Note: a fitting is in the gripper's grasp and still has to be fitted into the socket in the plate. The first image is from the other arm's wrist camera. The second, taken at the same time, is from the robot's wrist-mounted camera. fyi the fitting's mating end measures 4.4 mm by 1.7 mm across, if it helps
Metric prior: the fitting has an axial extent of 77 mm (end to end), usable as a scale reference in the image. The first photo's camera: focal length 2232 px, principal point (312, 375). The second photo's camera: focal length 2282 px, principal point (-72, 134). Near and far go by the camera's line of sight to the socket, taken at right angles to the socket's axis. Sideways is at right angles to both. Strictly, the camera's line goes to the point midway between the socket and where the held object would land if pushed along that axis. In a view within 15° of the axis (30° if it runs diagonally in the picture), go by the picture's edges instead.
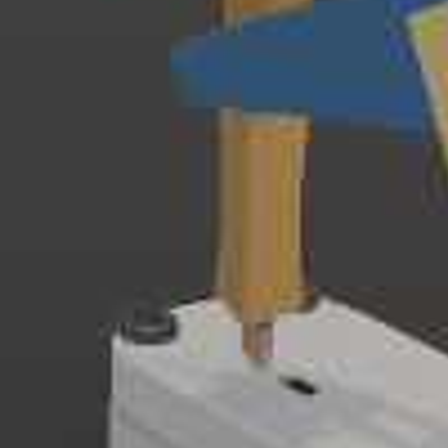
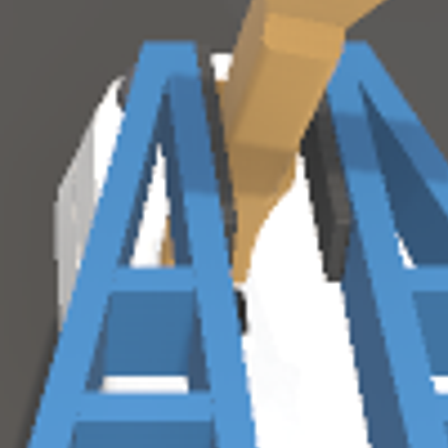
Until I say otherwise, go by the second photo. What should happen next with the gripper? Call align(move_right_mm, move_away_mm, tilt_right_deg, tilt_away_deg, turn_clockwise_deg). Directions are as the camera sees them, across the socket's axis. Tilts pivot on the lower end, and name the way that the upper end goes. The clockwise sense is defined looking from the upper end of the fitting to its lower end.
align(4.6, -0.6, 3, 15, -12)
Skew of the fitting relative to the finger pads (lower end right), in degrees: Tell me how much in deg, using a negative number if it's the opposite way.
0
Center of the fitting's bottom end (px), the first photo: (257, 359)
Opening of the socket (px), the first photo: (300, 386)
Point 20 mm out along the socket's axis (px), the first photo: (313, 200)
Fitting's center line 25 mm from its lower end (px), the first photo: (262, 150)
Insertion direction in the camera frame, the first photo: [-0.06, 0.92, 0.38]
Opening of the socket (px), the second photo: (232, 311)
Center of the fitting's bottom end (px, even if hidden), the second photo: (198, 261)
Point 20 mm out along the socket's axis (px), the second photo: (312, 197)
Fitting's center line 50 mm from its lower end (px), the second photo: (290, 35)
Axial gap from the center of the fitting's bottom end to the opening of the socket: 2.7 mm
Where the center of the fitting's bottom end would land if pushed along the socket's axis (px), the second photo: (189, 275)
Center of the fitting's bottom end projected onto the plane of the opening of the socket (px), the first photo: (255, 383)
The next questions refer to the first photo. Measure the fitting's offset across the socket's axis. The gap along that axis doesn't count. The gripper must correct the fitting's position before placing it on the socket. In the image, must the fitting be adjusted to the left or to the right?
To the right
